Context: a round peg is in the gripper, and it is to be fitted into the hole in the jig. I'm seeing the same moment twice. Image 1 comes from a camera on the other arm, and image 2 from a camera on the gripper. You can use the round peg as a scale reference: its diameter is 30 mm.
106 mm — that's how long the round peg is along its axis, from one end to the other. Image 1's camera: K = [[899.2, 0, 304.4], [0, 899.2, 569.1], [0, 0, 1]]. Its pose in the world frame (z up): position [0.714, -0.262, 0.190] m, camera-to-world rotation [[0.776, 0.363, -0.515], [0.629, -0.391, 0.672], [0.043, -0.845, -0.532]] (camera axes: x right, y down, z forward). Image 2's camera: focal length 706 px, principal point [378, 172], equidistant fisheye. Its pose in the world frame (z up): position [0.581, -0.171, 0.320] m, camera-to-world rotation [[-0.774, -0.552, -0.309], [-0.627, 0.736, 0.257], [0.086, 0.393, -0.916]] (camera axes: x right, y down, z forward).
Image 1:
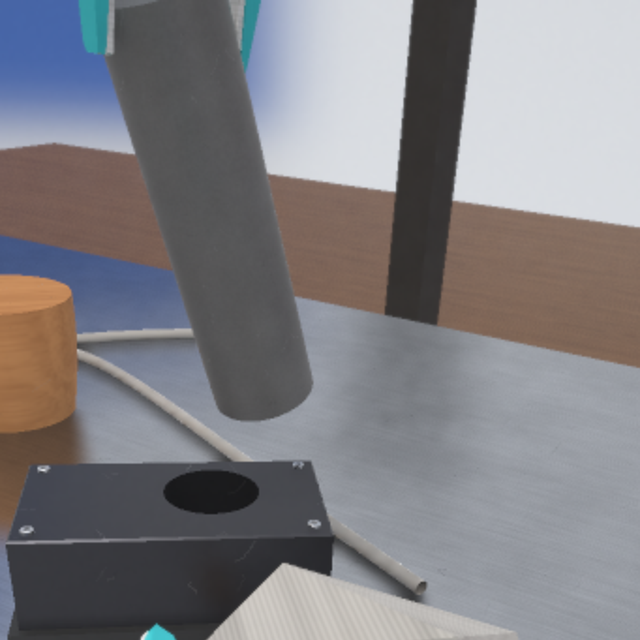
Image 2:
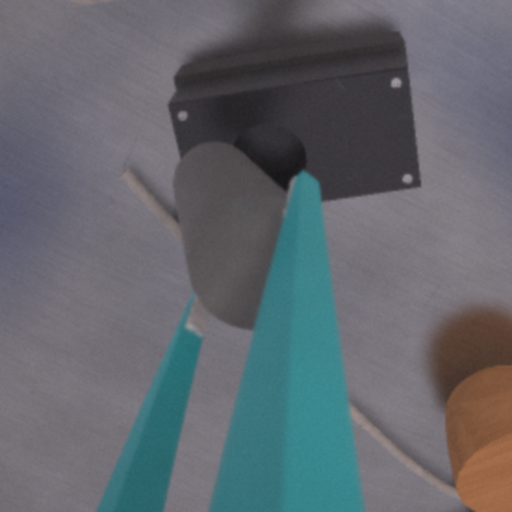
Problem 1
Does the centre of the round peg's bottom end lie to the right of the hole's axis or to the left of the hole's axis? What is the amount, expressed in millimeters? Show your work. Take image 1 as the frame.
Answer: Leading end at [263, 390], hole at [211, 491]
Gap along the axis ≈ 38.1 mm
Pushed straight in, it lands at [261, 503]
Its miss has a component of 50.2 px to the right
Scale that way ≈ 3.09 px/mm
Offset = 50.2 / 3.09 = 16.2 mm
Answer: 16.2 mm right
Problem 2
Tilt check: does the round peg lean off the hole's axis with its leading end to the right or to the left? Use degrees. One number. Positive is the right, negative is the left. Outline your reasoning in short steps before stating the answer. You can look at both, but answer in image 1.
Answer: Leading end at [263, 390]
50 mm back along its center line: [221, 231]
If it were straight, that would be at [267, 213]
The difference has a component of 46.6 px to the left
At about 3.8 px/mm, that's 46.6 / 3.8 = 12.3 mm
Its rear end leans asin(12.3 / 50) = 14° that way, so its leading end points to the right
Answer: 14
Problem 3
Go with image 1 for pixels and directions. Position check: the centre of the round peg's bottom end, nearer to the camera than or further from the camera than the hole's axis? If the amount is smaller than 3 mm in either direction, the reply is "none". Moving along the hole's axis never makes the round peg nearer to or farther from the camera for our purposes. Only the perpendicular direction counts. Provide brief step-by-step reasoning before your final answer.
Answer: Image 1: leading end at [263, 390], hole at [211, 491]
Image 2: leading end at [214, 183], hole at [268, 160]
Let g be the gap along the axis, d the offset away from image 1's camera, and s the offset to the right in image 1
s ≈ 16.2 mm
In image 1 it looks 29.9 mm out along the axis: 0.89 g + 0.46 d - 0.01 s = 29.9
In image 2 it looks 11.3 mm out along the axis: 0.38 g + 0.89 d + 0.24 s = 11.3
Solving: g = 37.8 mm, d = -7.8 mm
Answer: nearer
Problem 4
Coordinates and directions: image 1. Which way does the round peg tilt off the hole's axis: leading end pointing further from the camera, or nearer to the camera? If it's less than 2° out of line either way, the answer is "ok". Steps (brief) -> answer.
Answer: If it were straight, the round peg would be seen about 69° from end-on
It's seen about 56° from end-on
Its rear end leans 69 - 56 = 13° nearer to the camera, so its leading end points further from the camera
Answer: further
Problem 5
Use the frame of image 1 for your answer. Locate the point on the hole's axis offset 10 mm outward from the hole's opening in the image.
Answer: [211, 463]
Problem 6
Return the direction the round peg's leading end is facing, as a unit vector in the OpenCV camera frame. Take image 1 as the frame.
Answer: [0.19, 0.68, 0.71]
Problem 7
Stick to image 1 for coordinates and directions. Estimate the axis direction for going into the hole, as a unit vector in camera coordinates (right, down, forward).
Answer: [-0.04, 0.85, 0.53]
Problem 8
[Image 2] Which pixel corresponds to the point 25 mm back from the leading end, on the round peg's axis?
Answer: [221, 196]
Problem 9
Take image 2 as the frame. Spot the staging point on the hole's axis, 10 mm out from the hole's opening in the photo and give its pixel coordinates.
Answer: [267, 169]
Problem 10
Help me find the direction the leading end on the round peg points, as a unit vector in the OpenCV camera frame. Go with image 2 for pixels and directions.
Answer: [-0.31, -0.14, 0.94]
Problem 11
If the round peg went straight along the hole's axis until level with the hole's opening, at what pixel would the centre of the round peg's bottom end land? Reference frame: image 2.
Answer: [226, 145]
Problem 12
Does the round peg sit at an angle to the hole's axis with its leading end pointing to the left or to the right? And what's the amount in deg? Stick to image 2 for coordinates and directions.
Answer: 9° left
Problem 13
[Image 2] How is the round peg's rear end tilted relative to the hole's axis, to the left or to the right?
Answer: right
